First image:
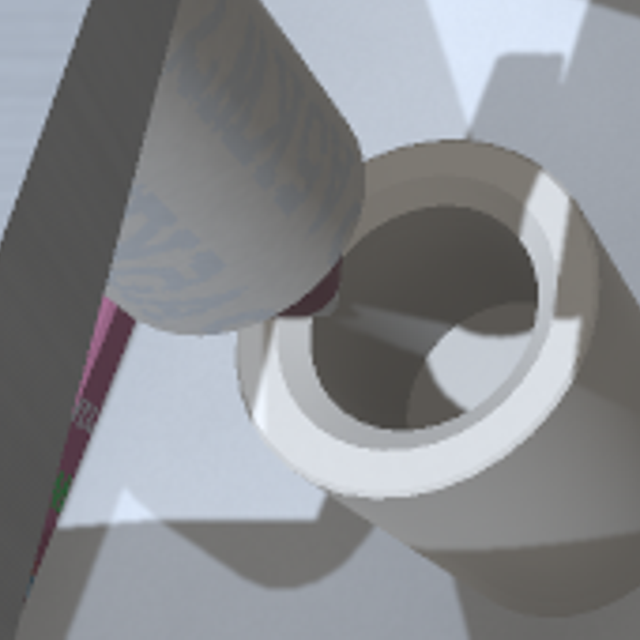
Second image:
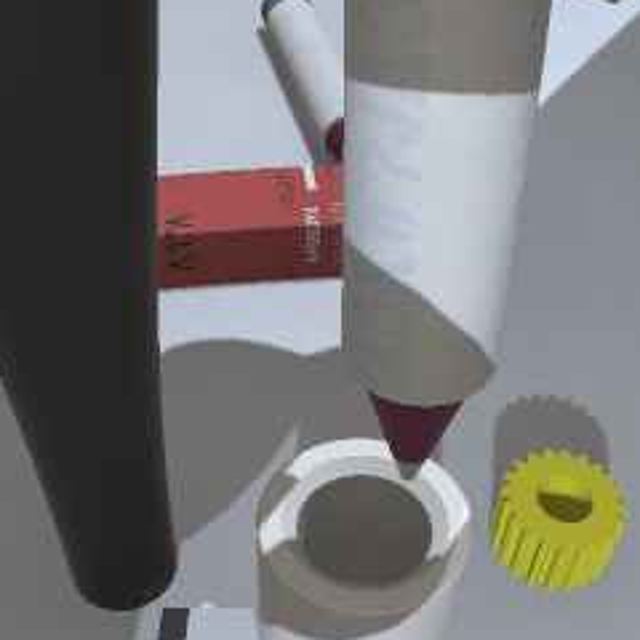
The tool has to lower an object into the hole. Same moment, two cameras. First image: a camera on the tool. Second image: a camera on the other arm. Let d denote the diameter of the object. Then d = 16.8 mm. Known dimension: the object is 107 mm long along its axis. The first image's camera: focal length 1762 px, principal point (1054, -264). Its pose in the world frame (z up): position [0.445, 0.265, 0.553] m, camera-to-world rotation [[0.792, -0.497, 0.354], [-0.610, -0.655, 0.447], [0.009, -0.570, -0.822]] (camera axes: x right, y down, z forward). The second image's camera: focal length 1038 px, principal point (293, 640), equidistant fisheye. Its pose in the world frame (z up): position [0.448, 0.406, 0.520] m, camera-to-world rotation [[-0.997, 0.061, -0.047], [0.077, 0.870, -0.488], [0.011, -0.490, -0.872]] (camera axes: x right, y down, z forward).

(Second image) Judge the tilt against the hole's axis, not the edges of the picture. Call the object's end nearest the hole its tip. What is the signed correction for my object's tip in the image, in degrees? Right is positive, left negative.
-2°

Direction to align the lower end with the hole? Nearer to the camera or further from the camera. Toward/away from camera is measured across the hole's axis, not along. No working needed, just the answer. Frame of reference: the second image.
nearer

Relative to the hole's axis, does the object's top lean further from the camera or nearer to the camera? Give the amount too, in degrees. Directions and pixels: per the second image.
further, 1°

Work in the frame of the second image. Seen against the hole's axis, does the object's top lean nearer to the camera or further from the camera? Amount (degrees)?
further, 1°

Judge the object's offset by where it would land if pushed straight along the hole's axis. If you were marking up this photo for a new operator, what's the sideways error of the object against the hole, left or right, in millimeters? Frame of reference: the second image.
Right, 4.5 mm
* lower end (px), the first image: (325, 305)
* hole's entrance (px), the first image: (418, 307)
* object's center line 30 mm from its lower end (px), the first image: (184, 154)
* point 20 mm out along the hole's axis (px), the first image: (336, 220)
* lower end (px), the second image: (407, 476)
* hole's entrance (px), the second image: (365, 520)
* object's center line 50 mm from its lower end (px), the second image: (438, 121)
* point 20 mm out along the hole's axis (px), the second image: (377, 417)
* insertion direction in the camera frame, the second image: [-0.01, 0.49, 0.87]
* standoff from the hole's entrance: 9.1 mm
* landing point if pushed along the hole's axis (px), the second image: (400, 519)
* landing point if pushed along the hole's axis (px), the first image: (364, 340)
